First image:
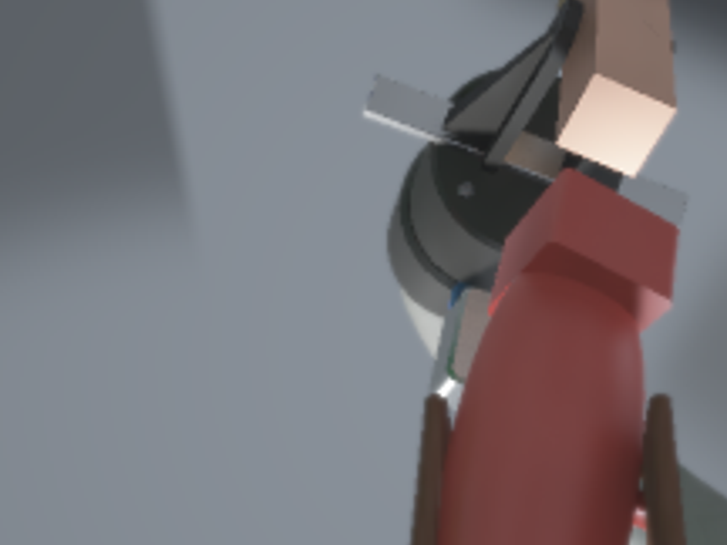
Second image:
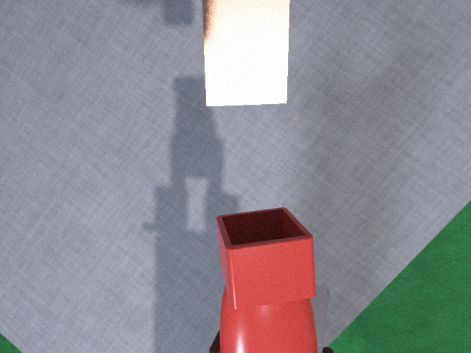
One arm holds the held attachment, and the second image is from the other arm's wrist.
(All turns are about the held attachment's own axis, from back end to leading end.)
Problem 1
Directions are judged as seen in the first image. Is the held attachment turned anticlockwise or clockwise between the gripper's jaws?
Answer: Clockwise
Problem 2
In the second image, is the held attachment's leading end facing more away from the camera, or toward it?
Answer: Toward
